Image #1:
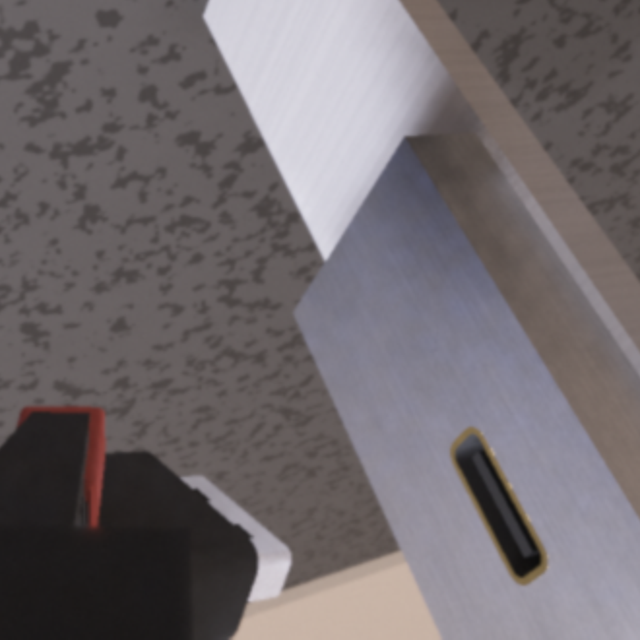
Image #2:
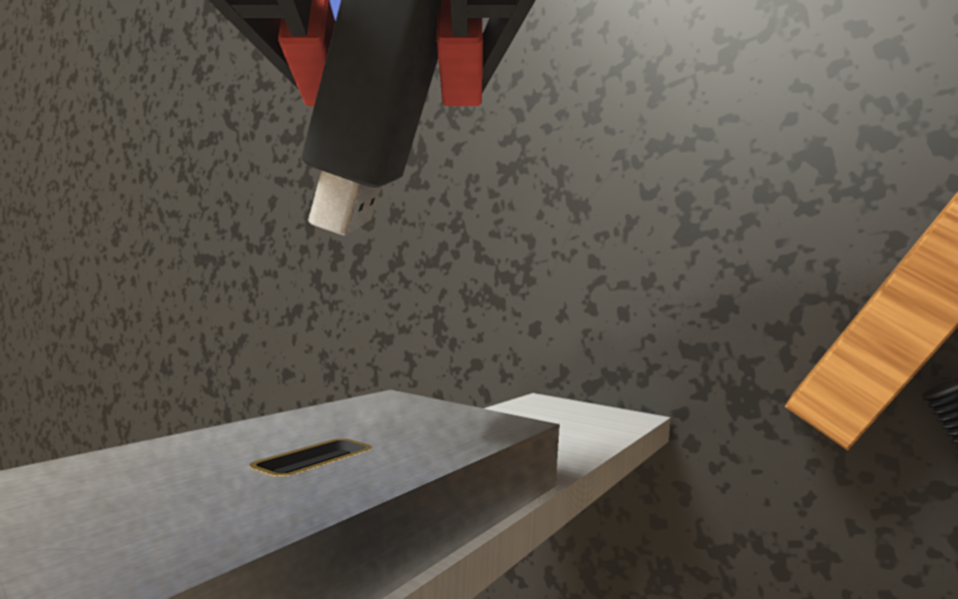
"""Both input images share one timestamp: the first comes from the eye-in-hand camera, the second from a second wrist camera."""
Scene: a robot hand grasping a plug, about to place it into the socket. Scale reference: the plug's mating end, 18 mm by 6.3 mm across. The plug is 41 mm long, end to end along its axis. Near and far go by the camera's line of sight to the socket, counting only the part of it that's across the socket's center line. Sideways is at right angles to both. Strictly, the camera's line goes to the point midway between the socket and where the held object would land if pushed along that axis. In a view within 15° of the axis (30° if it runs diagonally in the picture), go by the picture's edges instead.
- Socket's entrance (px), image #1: (496, 503)
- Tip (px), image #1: (236, 533)
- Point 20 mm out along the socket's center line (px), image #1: (373, 532)
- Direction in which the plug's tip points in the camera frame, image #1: [0.76, 0.15, 0.64]
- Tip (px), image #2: (342, 221)
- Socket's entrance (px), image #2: (314, 455)
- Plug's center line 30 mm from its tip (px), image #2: (394, 33)
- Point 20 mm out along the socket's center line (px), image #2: (320, 332)
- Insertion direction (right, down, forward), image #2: [-0.06, 1.00, 0.05]
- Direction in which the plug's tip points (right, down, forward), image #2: [-0.33, 0.91, 0.27]
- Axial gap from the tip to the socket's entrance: 38.2 mm
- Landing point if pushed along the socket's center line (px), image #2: (331, 450)
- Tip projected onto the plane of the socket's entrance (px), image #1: (482, 479)
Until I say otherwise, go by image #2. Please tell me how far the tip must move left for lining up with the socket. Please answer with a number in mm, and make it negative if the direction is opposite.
2.6
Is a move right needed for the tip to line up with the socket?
No
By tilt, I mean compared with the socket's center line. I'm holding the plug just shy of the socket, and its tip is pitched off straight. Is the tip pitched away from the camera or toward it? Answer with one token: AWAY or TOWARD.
AWAY
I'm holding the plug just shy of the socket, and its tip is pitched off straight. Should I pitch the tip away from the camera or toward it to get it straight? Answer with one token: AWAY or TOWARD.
TOWARD
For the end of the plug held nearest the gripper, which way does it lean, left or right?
right
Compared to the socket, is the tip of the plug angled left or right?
Left.
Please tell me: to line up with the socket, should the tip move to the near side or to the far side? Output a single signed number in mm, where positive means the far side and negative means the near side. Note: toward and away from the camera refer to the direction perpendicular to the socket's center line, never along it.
-2.6
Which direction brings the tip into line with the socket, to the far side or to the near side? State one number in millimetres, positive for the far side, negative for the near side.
-2.6
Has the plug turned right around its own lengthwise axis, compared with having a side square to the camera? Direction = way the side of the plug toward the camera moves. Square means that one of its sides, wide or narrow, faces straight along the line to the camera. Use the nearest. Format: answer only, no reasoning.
No
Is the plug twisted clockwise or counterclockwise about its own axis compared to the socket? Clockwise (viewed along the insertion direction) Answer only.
Counterclockwise
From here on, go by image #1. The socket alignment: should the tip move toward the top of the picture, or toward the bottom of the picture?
Down
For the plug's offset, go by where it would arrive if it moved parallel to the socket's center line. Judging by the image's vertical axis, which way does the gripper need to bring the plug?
Down
